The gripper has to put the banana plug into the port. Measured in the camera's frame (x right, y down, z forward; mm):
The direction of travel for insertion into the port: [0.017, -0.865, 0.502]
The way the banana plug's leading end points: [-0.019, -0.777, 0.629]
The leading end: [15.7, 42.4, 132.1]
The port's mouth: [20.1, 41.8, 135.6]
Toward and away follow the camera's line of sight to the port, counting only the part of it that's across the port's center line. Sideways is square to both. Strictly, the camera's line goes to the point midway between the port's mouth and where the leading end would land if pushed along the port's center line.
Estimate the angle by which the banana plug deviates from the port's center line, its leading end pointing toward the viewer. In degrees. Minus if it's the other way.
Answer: -9
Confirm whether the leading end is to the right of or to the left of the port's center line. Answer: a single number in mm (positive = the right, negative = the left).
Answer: -4
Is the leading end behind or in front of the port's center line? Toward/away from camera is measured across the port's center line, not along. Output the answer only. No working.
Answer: In front
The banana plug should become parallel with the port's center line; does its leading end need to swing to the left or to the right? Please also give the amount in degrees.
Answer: 3° right
